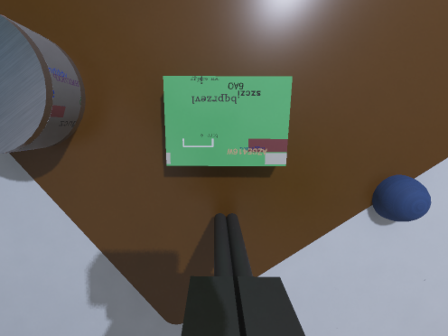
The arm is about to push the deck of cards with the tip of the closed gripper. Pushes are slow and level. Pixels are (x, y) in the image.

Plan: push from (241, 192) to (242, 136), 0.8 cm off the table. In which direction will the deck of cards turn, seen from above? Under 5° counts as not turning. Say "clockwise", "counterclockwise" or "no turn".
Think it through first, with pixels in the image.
In the image, it goes mostly up.
The center of mass is at (226, 123).
The push's line passes right of the center of mass.
Pushing up, right of the center of mass, turns it counterclockwise.
Answer: counterclockwise
